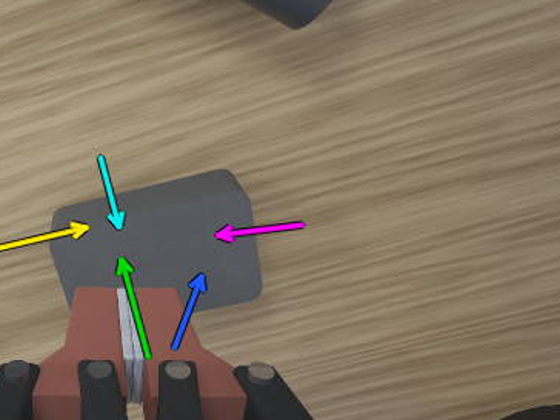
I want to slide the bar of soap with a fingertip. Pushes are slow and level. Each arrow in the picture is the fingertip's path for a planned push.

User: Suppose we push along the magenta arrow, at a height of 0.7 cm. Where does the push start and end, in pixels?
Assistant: From (301, 224) to (218, 235)

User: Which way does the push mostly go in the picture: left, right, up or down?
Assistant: left

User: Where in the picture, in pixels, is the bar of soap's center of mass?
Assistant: (154, 253)

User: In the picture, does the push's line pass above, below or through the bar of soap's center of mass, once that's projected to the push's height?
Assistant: Through it

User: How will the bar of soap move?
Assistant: It slides along with almost no turn.
